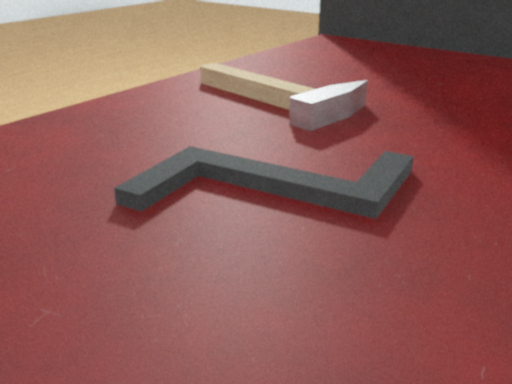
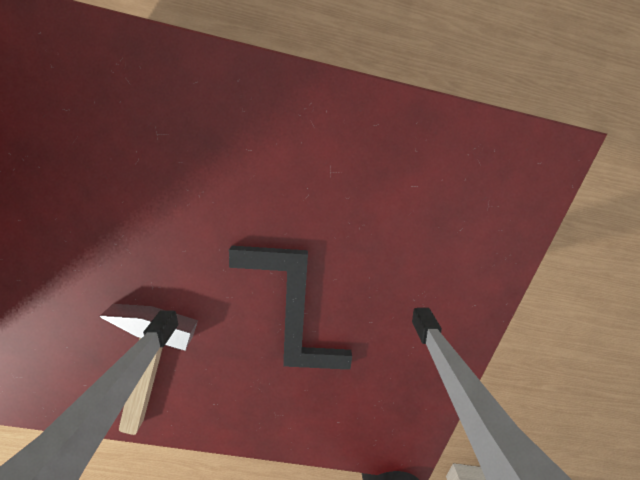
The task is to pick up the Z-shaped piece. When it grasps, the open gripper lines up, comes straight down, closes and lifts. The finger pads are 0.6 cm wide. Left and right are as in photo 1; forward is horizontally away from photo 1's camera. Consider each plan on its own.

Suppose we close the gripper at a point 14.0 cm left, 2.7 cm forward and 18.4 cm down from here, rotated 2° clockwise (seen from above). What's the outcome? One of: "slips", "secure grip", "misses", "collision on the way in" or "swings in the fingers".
collision on the way in

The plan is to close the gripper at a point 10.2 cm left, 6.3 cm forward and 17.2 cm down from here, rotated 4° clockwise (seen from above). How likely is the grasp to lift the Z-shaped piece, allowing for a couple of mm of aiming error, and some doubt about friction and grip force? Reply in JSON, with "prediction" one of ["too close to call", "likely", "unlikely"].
{"prediction": "unlikely"}

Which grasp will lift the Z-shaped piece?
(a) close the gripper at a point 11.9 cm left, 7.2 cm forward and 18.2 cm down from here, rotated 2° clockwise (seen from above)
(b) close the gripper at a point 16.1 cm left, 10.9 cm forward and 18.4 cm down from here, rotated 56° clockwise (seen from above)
(a)

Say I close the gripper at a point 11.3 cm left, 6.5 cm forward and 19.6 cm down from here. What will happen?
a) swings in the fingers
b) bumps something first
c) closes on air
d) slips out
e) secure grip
b

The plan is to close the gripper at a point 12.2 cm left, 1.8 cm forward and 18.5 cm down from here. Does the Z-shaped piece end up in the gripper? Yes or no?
No

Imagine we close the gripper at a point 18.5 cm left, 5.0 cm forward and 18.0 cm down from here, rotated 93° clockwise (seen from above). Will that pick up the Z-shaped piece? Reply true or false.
true

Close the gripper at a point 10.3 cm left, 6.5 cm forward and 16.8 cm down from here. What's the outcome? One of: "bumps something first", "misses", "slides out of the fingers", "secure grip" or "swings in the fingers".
misses
